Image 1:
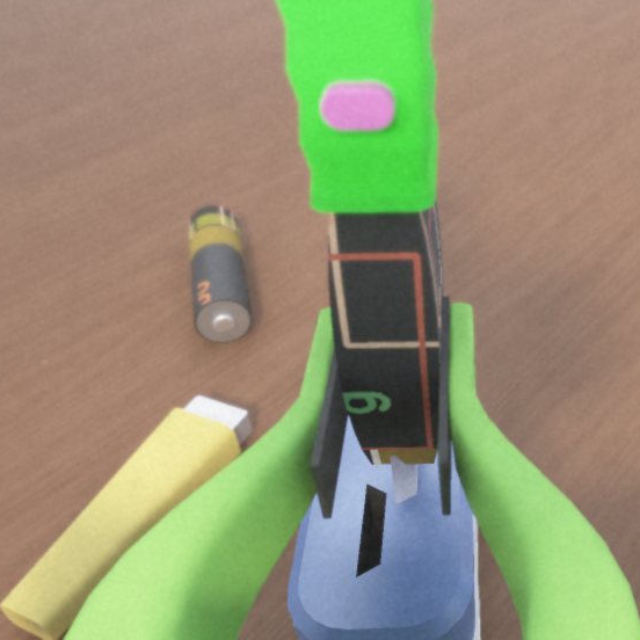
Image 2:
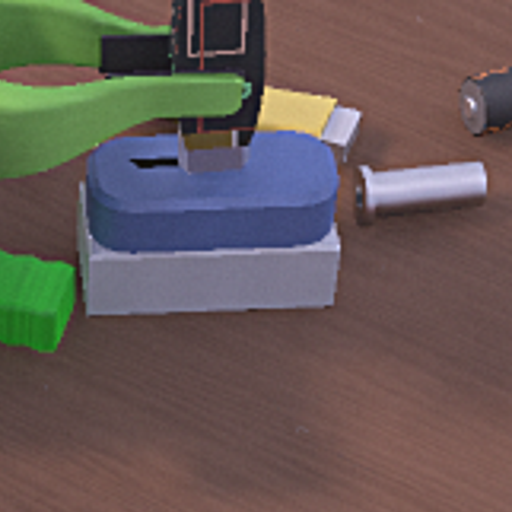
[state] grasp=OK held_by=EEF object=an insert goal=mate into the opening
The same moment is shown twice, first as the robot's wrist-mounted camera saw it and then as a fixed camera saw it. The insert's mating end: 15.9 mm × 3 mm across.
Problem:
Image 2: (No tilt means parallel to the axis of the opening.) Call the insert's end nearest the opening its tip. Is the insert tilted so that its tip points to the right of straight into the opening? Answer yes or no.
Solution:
yes
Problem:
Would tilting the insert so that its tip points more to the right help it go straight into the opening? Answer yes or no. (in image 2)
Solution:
no
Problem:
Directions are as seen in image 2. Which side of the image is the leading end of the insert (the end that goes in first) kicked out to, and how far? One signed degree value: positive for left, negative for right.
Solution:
-3°
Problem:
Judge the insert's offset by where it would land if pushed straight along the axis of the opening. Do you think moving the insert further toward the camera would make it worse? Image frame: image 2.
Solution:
Yes
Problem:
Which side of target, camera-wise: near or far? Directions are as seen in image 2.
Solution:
Near.
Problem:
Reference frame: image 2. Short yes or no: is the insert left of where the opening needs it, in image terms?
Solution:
No
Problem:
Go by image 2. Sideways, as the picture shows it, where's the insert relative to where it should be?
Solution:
Too far right
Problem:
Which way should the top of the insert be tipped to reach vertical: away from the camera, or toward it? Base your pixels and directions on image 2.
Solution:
away
